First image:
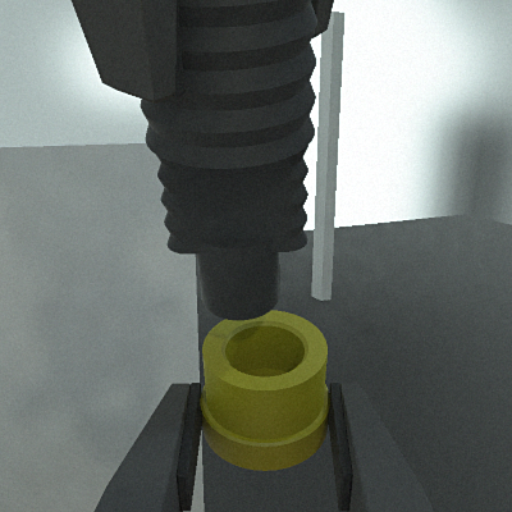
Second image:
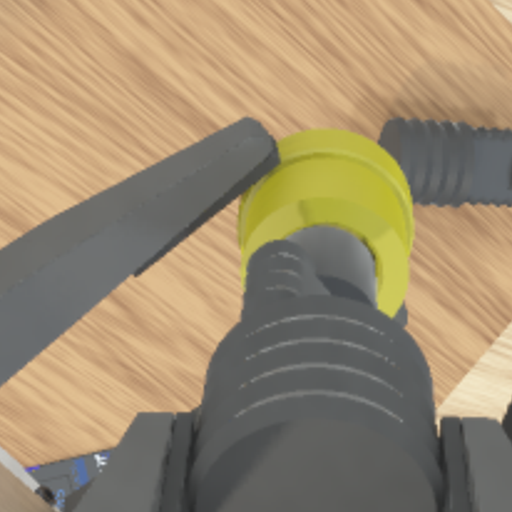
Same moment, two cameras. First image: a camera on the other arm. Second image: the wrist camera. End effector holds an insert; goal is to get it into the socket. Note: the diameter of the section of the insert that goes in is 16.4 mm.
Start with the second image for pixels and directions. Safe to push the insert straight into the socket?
No. Move the insert 6 mm to the far side. Then slide it straight in.
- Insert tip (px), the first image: x=241, y=298
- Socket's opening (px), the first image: x=265, y=347
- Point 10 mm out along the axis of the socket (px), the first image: x=264, y=310
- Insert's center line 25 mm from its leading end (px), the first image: x=233, y=187
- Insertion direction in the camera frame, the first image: [0.00, 0.73, 0.68]
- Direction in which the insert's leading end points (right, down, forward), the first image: [0.03, 0.74, 0.67]
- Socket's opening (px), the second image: x=324, y=275
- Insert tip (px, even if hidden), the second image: x=321, y=273
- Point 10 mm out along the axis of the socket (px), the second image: x=324, y=306
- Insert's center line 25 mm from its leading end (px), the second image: x=319, y=357
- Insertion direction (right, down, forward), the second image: [-0.01, -0.59, 0.81]
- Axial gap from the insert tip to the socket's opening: 11 mm
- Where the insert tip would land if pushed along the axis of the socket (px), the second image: x=322, y=241
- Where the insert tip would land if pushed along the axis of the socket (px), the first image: x=242, y=337
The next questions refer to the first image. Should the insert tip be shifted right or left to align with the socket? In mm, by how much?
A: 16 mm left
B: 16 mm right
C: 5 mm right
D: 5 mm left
C
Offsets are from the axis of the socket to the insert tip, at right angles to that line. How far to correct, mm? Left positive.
-5 mm
